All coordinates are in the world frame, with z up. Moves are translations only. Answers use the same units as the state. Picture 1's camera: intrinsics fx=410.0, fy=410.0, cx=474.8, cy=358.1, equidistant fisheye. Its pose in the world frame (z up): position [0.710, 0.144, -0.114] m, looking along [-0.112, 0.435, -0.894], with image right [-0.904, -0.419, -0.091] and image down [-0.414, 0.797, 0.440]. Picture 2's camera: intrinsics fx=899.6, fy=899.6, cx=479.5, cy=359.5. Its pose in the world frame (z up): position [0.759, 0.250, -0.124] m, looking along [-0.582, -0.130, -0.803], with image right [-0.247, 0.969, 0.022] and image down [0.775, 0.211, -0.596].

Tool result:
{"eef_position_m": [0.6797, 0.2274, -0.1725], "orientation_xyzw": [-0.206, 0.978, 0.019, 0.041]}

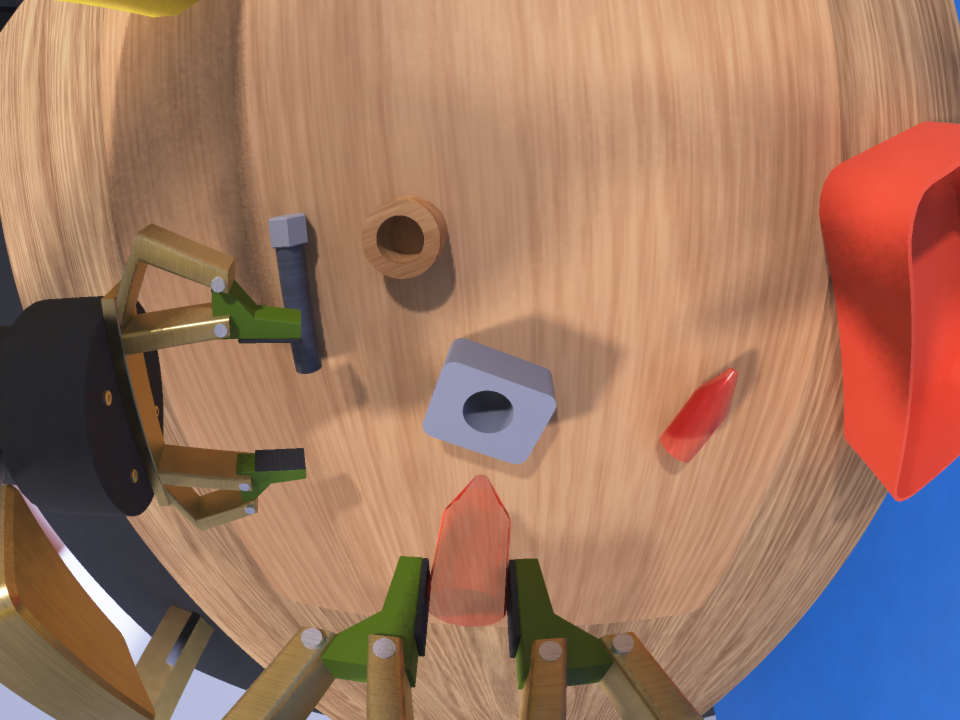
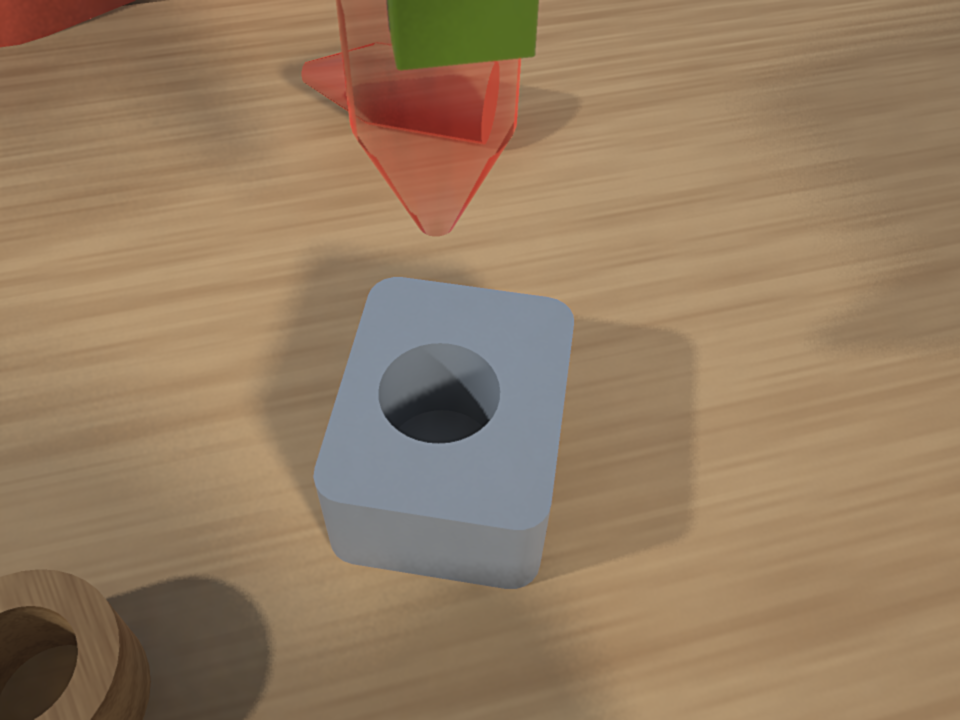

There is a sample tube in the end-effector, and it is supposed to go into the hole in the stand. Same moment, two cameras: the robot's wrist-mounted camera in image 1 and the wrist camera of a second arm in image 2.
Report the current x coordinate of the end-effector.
0.6797
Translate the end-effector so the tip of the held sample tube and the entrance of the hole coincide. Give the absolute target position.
[0.6801, 0.2274, -0.2099]
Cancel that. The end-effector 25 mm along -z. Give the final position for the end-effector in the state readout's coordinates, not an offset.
[0.6797, 0.2274, -0.1975]
